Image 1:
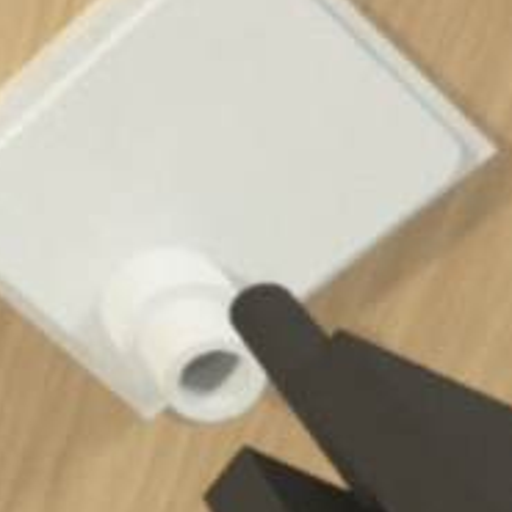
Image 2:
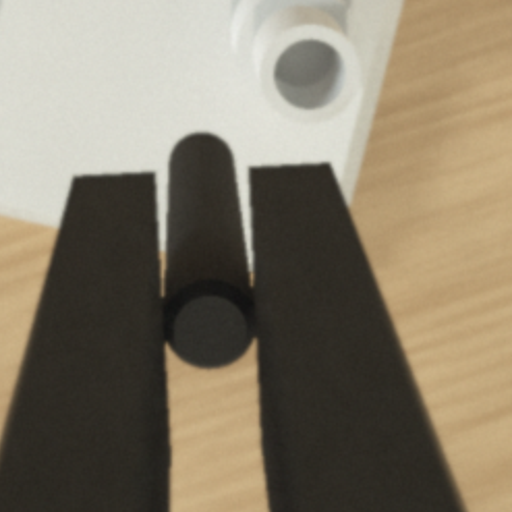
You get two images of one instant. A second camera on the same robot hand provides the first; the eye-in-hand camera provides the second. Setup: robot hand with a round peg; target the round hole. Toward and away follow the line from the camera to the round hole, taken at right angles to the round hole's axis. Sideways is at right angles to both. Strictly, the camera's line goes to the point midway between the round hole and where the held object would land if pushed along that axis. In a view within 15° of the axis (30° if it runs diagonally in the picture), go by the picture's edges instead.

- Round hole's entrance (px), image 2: [309, 74]
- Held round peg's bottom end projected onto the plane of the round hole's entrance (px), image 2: [200, 134]
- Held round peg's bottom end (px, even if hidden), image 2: [201, 160]
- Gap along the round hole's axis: 6.8 mm
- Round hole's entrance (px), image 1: [214, 380]
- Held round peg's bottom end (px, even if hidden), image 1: [258, 306]
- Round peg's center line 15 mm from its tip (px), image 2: [205, 234]
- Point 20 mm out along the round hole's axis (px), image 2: [342, 149]
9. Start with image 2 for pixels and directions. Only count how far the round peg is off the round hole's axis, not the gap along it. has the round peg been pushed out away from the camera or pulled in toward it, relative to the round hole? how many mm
pushed out away from the camera, 3.7 mm
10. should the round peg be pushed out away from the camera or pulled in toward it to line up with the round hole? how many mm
pulled in toward the camera, 3.7 mm
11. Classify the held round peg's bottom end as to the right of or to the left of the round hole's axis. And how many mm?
12.4 mm left
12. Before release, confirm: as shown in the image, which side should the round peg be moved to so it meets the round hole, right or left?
Right
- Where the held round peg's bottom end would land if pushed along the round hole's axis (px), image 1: [232, 273]
